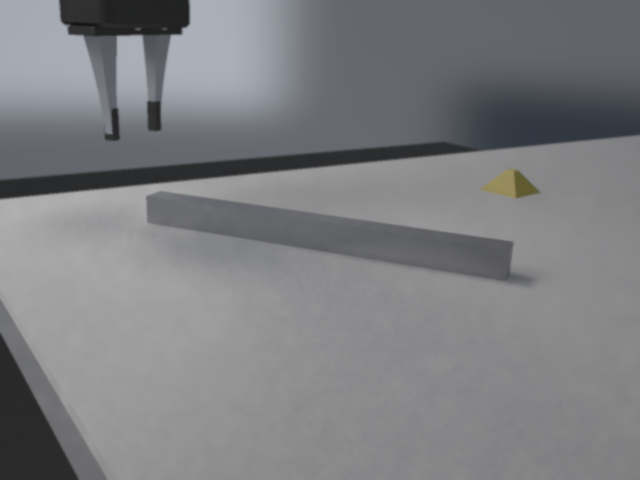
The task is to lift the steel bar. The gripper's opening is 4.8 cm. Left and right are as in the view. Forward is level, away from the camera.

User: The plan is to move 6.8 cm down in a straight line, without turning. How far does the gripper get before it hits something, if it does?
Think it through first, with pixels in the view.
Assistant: Path of the gripper's tip: (134, 135) to (137, 217)
Height above the table: 6.1 cm to -0.7 cm
After 6.2 cm, a finger hits the table at (155, 201).
Answer: About 6.2 cm
